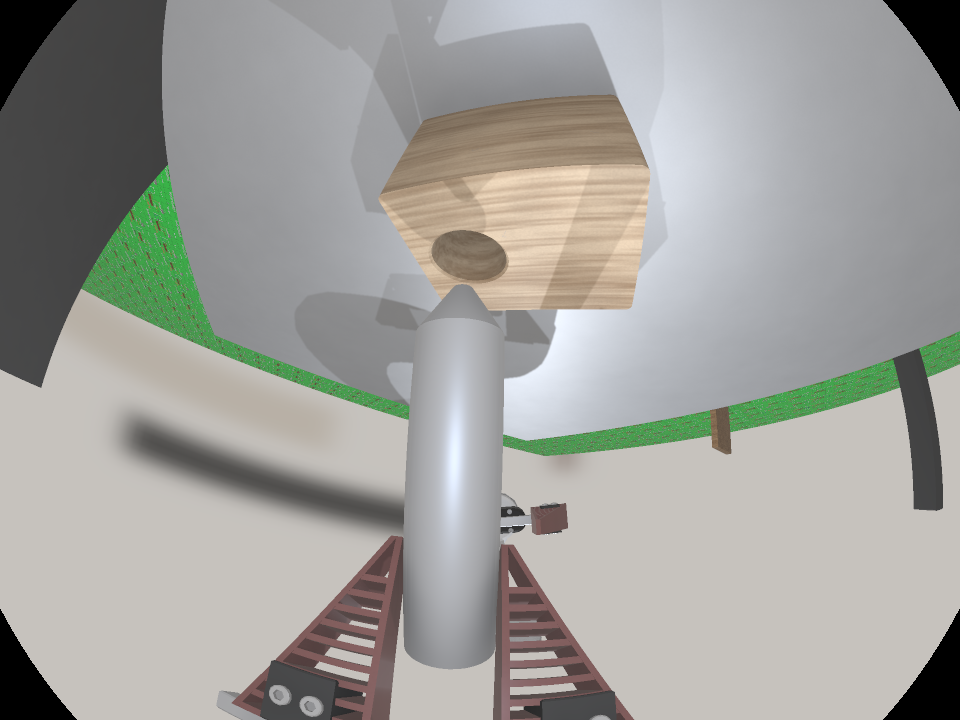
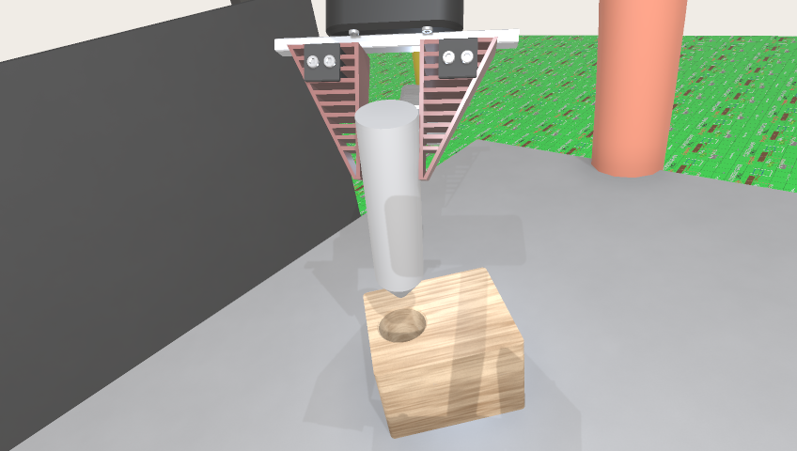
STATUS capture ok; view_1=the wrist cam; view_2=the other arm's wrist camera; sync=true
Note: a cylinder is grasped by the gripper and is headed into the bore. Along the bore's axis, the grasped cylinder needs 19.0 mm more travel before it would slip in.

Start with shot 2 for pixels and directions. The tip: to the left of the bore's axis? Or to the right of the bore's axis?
Right

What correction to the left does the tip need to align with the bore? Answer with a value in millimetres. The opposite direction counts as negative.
3.0

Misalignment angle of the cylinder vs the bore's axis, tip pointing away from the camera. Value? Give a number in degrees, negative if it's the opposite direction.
8

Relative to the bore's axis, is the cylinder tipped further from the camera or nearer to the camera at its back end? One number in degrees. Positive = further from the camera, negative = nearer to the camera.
-8

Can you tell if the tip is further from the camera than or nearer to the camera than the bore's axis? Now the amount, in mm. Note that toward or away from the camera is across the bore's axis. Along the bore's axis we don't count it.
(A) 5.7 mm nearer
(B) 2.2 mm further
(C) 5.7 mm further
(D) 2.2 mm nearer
C

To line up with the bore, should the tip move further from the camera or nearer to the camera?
Nearer

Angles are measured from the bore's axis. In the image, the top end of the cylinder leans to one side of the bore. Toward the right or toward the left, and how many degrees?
Toward the right, 4°

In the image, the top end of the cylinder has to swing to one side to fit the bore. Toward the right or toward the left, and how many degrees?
Toward the left, 4°
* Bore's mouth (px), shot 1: [468, 259]
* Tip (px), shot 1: [463, 289]
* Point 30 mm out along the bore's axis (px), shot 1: [454, 325]
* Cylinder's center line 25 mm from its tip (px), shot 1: [459, 360]
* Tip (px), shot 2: [400, 293]
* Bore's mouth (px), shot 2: [401, 323]
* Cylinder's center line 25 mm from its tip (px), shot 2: [398, 263]
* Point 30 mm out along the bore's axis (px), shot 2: [394, 286]
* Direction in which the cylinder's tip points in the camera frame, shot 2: [0.06, 0.76, 0.65]
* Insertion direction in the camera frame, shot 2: [0.15, 0.83, 0.54]
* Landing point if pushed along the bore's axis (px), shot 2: [405, 316]
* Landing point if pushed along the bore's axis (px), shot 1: [471, 248]

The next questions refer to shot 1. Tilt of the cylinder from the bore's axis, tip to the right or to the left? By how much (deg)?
7° left
